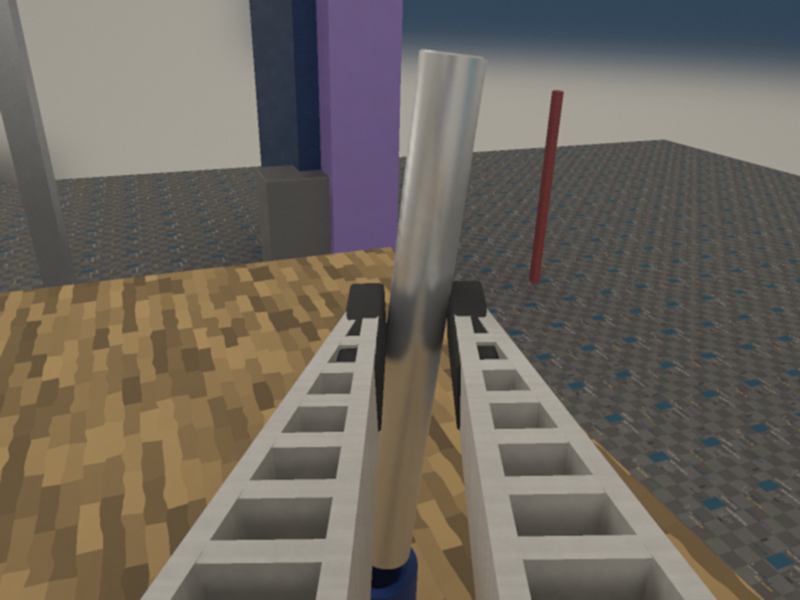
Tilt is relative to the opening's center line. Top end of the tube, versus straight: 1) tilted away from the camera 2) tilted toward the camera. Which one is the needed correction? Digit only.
2
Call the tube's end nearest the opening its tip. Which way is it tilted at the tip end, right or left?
left
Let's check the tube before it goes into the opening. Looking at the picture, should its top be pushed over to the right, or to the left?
Left
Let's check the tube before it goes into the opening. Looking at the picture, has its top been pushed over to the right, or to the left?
Right
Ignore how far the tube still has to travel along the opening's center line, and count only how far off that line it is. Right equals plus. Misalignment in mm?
2.1 mm
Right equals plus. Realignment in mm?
-2.1 mm
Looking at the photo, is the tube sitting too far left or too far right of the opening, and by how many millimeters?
Too far right, 2.1 mm
